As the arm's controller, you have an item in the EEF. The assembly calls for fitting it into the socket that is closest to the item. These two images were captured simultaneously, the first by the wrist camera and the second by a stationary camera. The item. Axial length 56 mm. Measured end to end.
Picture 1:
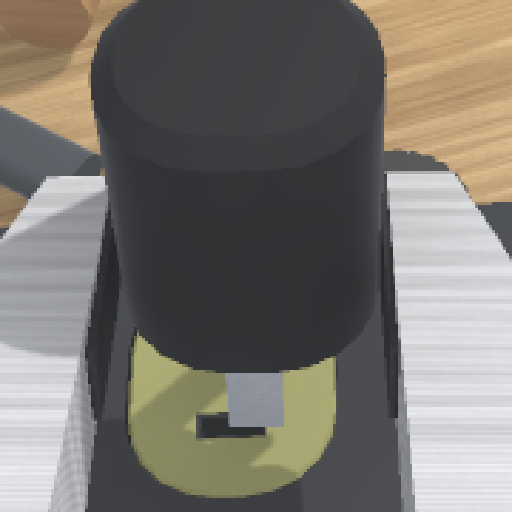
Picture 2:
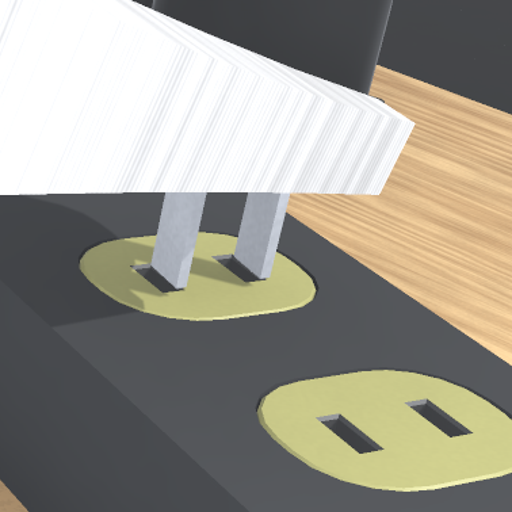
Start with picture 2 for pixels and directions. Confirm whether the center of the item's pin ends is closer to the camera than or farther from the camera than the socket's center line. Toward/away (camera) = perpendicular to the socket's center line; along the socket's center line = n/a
Closer
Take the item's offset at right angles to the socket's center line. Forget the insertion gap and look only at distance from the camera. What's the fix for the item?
Move it away from the camera.
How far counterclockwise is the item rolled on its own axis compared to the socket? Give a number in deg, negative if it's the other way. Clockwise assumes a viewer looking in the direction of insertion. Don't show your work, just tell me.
-0.6
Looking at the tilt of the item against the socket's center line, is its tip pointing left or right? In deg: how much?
1.6° left
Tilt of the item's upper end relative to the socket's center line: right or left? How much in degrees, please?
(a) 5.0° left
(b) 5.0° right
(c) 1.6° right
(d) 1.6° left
c
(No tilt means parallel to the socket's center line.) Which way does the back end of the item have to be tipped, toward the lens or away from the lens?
Away from the lens
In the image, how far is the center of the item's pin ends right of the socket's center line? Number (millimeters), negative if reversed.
1.5
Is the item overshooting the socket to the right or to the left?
right
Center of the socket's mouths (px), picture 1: [231, 378]
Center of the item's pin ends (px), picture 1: [257, 375]
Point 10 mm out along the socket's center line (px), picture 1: [223, 332]
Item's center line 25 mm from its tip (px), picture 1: [249, 251]
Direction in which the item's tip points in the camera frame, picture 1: [0.04, 0.63, 0.77]
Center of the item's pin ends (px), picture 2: [209, 273]
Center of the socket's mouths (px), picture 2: [198, 272]
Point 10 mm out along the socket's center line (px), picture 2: [211, 201]
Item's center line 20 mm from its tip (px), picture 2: [242, 128]
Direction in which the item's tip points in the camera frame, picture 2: [-0.13, 0.85, 0.51]
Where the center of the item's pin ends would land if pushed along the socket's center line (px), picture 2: [207, 284]
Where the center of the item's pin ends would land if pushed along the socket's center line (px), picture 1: [258, 382]
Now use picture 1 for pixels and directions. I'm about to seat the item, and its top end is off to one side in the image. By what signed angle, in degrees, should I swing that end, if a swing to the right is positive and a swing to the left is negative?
-2.6°
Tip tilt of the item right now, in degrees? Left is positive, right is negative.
+2.6°
